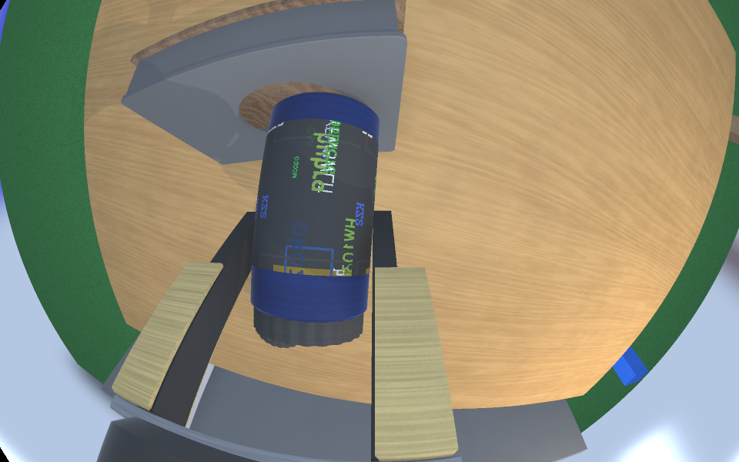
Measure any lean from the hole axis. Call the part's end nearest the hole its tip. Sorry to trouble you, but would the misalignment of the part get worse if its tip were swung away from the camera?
No

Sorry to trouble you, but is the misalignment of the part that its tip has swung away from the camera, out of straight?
No

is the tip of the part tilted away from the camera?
no

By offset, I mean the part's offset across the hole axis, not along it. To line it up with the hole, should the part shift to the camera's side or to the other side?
the other side

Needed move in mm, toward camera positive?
-5.9 mm

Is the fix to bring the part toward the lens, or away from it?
Away from the lens, 5.9 mm.

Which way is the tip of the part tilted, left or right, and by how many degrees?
Right, 4.7 degrees

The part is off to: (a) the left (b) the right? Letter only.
b

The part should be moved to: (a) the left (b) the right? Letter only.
a
